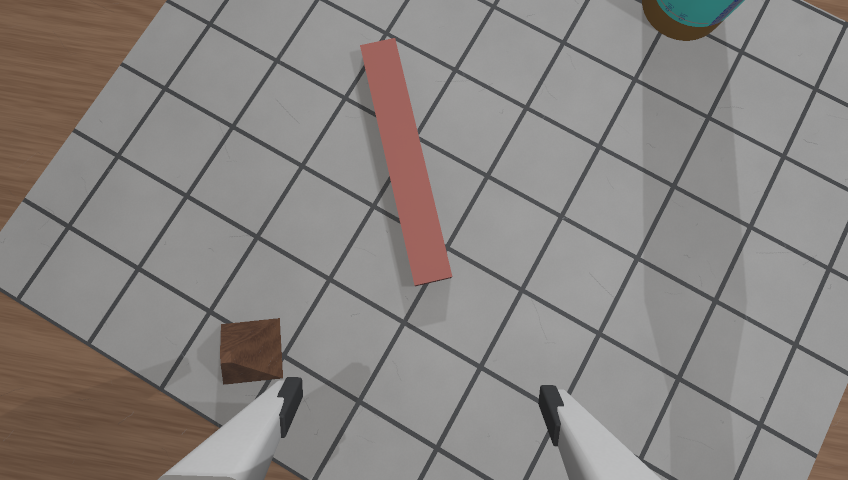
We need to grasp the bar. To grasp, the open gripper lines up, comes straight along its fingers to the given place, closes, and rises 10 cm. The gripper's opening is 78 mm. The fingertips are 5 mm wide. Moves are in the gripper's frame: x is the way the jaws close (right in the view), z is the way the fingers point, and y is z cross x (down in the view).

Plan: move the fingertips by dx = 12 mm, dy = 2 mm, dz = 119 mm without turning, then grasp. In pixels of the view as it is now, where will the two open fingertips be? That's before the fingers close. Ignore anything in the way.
(378, 270) and (512, 274)

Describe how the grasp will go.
It's held firmly, and lifts cleanly.
